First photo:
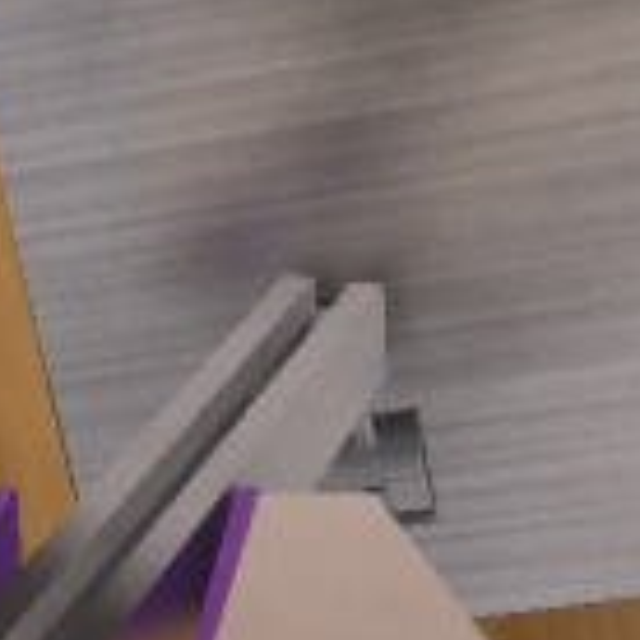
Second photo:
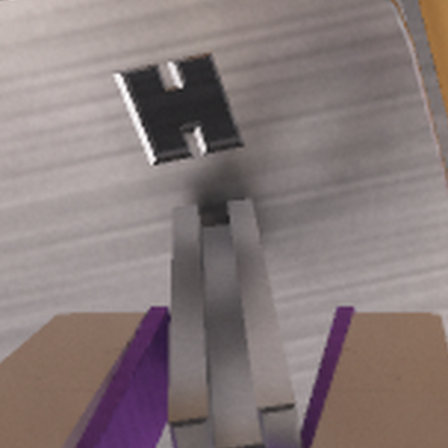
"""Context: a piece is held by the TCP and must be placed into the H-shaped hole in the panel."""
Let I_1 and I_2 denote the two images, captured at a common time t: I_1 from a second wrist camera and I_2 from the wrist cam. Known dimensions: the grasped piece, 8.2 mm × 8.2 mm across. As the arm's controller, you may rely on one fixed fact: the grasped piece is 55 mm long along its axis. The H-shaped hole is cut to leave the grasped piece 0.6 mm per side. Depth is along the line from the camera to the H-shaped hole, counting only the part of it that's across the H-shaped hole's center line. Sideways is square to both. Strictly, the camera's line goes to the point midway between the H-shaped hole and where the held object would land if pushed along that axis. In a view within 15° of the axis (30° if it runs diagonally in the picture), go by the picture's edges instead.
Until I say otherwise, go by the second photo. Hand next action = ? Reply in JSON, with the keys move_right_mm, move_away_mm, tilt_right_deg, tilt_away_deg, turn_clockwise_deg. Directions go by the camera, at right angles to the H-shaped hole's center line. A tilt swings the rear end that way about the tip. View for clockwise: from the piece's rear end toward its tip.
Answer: {"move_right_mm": -8.7, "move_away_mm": -10.6, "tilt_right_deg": -6, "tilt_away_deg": 13, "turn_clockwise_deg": -10}
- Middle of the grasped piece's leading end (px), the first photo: (337, 325)
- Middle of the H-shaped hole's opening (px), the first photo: (368, 472)
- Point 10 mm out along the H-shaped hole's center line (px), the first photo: (353, 520)
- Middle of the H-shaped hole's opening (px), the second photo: (180, 110)
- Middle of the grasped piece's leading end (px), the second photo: (218, 238)
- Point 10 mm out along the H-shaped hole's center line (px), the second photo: (161, 145)
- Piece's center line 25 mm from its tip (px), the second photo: (226, 316)
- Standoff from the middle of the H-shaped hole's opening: 2.9 mm
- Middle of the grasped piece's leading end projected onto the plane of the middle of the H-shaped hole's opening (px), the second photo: (222, 227)
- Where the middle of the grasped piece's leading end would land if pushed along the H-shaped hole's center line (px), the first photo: (341, 315)
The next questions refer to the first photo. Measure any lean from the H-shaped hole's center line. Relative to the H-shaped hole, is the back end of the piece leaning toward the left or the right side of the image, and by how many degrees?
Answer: Toward the left side, 8 degrees
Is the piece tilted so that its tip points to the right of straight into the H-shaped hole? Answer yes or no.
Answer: yes
